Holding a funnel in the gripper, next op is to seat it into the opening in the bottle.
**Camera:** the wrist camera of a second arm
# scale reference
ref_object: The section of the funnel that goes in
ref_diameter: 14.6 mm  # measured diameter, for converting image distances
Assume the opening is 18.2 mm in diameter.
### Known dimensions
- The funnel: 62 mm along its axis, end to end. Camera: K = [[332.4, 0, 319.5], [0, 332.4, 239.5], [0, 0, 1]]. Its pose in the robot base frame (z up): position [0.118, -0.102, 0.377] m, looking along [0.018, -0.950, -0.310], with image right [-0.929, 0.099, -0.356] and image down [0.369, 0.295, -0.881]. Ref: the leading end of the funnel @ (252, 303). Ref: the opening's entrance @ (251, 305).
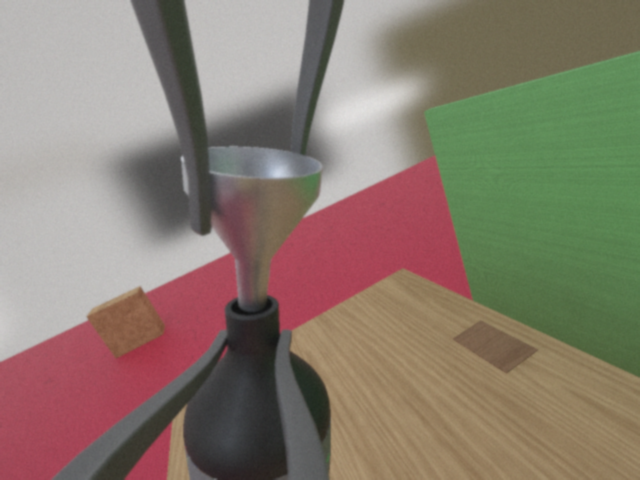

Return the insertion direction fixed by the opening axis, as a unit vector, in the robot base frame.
[0.35, 0.00, -0.94]

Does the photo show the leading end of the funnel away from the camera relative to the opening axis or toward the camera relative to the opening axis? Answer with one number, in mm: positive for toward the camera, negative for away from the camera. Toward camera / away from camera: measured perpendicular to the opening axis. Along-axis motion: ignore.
0.4

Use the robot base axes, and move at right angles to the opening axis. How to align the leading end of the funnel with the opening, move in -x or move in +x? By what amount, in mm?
0.3 mm +x

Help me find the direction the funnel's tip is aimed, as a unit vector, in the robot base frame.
[0.43, -0.14, -0.89]

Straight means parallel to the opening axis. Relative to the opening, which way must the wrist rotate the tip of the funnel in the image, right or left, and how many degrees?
Right, 4.1 degrees

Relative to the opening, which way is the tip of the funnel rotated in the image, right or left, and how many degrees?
Left, 4.1 degrees

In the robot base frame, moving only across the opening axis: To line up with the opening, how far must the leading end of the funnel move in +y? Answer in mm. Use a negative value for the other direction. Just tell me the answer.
-0.3

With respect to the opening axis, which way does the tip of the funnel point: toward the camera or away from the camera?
Away

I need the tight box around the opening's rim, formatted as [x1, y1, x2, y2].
[230, 295, 272, 315]

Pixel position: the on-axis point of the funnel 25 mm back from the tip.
(253, 252)

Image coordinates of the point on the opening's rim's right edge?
(272, 302)

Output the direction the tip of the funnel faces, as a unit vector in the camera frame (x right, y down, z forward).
[-0.10, 0.90, 0.42]

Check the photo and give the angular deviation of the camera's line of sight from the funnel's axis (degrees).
53.9

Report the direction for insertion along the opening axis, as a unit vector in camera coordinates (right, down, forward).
[0.00, 0.96, 0.30]

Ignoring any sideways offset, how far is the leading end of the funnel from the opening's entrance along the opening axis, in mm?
1.1 mm

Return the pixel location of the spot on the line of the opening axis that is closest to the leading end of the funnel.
(251, 302)

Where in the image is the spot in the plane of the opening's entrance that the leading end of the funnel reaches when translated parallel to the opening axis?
(252, 305)

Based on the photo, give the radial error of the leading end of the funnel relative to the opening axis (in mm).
0.5
